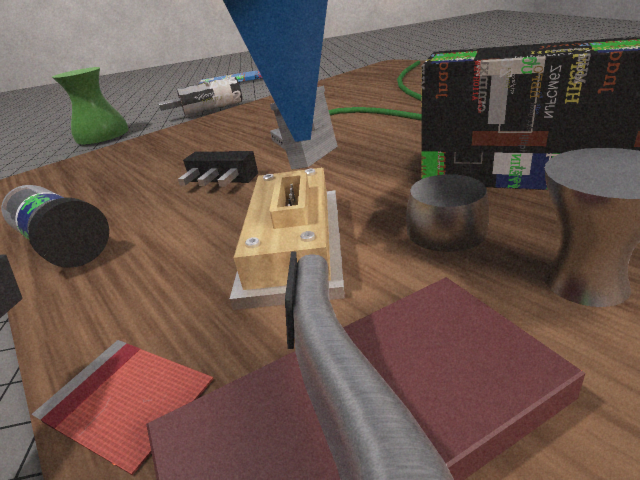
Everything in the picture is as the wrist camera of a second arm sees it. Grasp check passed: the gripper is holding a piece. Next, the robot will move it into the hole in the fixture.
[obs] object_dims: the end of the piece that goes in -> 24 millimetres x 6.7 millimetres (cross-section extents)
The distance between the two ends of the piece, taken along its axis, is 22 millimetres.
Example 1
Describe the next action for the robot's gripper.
Swing the piece's top 7 deg right and 10 deg to the near side, pivoting on its bottom. Roll it 25 deg counterclockwise, as seen from its top. Move the piece 11.1 mm left and 7.1 mm to the near side. Then slide it straight in.

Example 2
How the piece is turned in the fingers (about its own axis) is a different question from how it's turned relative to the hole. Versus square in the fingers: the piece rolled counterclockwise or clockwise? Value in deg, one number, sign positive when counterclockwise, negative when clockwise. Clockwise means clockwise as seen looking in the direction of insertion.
-25

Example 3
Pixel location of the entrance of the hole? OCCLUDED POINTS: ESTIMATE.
(289, 190)

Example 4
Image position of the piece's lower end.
(315, 158)

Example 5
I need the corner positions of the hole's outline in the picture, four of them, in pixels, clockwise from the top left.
(282, 177), (300, 175), (297, 205), (276, 207)

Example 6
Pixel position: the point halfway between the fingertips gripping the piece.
(304, 125)

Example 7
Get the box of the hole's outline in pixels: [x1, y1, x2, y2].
[276, 175, 300, 207]

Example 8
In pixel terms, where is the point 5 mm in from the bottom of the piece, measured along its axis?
(312, 144)

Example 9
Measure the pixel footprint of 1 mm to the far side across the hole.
1.2

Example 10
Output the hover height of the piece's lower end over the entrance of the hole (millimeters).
7.5 mm

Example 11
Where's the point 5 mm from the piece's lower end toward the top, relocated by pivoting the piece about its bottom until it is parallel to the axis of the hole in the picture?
(313, 144)

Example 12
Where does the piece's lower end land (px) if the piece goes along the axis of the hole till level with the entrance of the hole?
(318, 177)
